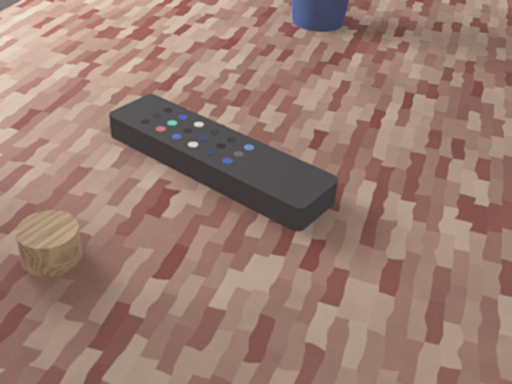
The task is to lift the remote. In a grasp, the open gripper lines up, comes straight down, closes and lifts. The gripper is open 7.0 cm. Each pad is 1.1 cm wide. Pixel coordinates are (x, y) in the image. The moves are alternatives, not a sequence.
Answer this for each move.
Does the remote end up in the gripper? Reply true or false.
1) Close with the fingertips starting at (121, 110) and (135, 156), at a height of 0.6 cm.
false
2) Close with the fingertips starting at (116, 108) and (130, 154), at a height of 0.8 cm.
false
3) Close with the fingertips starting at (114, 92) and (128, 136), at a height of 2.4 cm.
false
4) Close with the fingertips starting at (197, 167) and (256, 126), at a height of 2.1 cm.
false
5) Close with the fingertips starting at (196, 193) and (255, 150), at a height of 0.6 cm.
true
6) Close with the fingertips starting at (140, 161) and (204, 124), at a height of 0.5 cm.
true
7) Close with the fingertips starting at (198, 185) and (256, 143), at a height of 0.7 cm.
true
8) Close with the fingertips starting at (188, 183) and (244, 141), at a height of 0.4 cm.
true
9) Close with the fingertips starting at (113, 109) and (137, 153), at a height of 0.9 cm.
false
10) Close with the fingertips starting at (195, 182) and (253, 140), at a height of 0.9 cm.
true
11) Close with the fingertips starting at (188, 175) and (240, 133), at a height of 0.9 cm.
true
